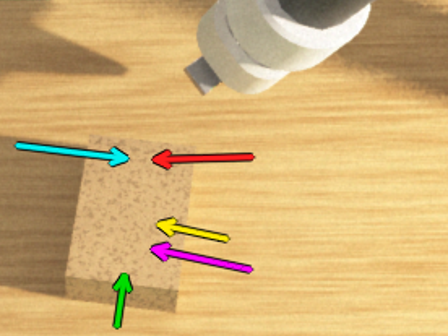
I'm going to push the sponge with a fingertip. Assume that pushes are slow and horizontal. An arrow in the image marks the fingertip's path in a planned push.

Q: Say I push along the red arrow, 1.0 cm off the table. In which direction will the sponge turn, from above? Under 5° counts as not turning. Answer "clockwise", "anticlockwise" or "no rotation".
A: anticlockwise
